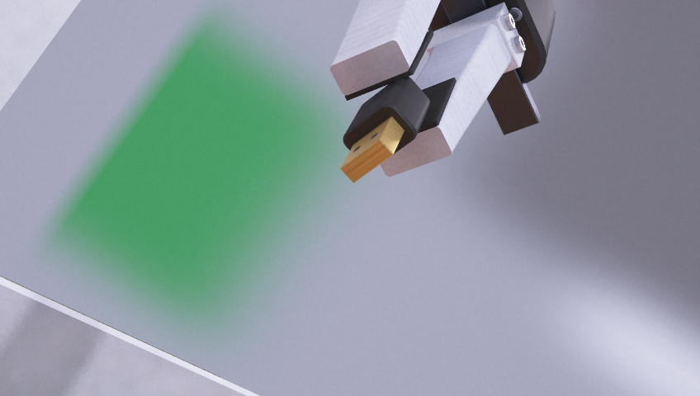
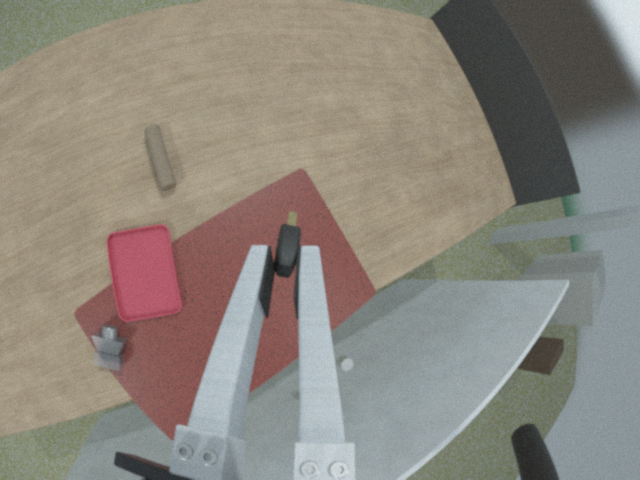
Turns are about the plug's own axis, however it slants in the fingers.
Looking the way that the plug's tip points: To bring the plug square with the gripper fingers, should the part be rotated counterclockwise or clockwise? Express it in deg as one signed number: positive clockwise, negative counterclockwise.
-15
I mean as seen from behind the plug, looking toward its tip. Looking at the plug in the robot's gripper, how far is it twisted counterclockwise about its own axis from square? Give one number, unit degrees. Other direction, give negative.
-15
